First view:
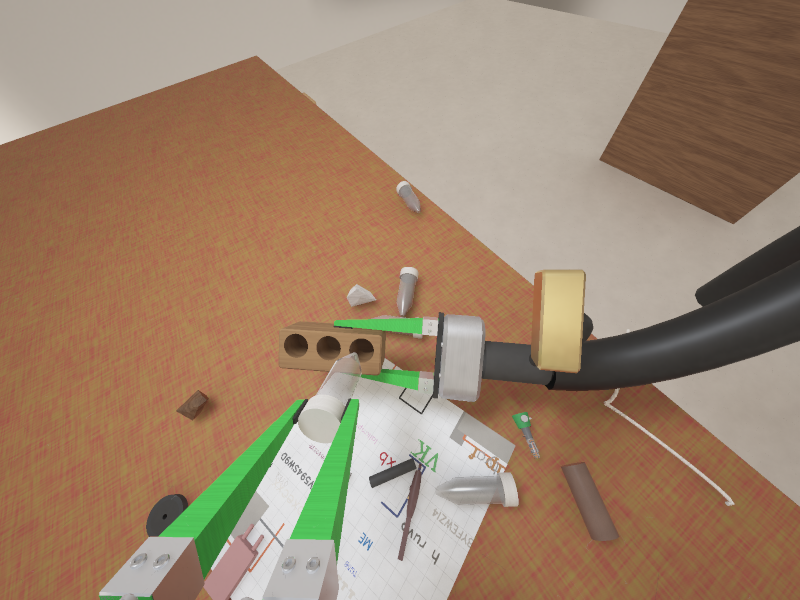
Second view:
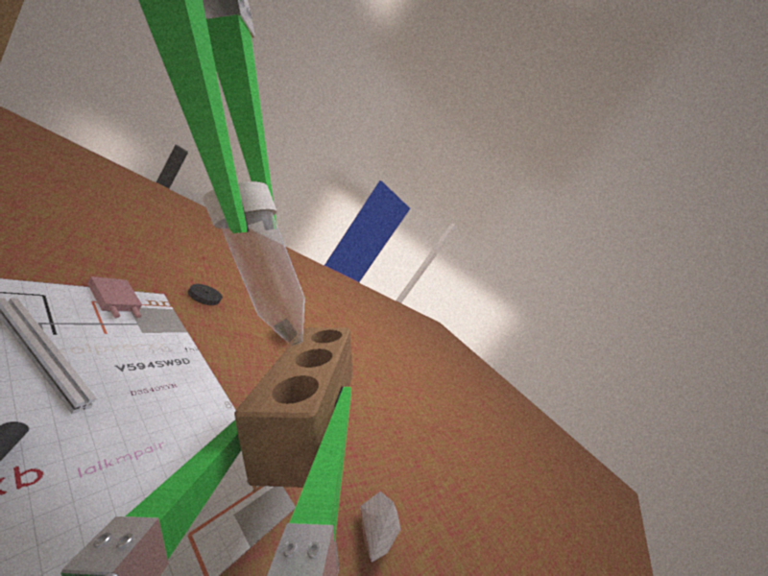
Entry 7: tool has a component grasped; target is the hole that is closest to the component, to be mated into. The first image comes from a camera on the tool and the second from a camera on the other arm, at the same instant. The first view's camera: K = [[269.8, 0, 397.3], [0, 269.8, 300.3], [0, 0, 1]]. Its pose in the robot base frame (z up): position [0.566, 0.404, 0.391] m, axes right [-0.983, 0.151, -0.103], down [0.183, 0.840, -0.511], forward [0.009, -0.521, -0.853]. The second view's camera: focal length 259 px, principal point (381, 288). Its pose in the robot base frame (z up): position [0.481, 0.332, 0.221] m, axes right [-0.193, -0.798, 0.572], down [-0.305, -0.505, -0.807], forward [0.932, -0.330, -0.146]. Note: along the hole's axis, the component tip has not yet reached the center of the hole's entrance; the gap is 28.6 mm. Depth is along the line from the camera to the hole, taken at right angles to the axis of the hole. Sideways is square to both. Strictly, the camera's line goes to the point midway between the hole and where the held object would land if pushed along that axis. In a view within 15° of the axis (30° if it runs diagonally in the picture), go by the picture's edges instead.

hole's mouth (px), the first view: (361, 350)
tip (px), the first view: (354, 355)
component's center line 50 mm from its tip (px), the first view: (337, 390)
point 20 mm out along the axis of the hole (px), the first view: (357, 356)
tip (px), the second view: (297, 343)
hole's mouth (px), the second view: (295, 388)
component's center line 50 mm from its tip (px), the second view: (263, 260)
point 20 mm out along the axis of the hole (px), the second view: (292, 358)
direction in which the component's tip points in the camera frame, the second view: [0.31, 0.94, 0.17]
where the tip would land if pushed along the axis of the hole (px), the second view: (302, 387)
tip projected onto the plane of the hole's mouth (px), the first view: (360, 347)
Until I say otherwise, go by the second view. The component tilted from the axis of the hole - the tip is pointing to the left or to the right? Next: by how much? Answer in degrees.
right, 14°
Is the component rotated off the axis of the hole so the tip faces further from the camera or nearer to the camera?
nearer
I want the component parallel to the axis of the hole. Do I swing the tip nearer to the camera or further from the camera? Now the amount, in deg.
further, 10°
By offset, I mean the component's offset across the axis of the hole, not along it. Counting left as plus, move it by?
3.6 mm
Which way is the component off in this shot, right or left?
It's off to the right.
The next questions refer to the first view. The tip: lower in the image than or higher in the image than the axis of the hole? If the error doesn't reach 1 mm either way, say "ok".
higher
